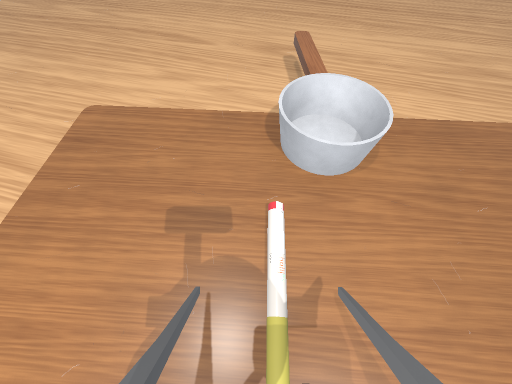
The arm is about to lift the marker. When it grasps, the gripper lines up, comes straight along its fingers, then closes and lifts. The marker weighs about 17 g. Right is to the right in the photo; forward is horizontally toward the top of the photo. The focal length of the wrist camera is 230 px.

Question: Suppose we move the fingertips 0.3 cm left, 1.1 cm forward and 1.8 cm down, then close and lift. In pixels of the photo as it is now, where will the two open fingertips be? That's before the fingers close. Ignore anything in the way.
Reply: (202, 280) and (325, 281)

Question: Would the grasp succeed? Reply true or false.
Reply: true
